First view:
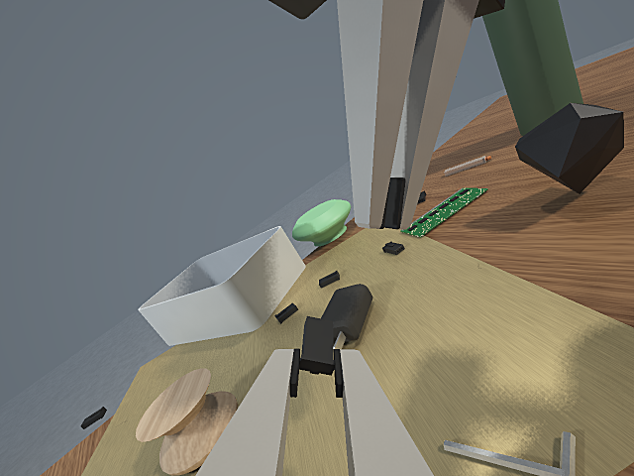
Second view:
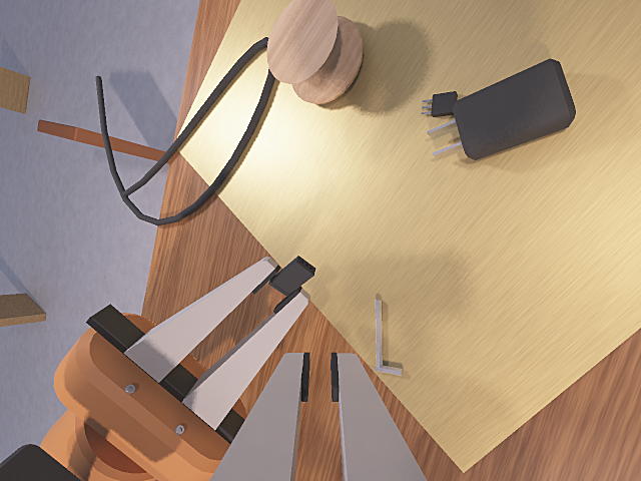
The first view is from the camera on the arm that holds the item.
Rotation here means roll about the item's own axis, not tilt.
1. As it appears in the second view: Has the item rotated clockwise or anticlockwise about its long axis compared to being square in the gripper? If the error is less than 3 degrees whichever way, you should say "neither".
Anticlockwise
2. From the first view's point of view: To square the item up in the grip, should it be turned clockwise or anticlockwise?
Anticlockwise
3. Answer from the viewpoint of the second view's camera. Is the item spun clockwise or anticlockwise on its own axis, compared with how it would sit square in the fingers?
Anticlockwise
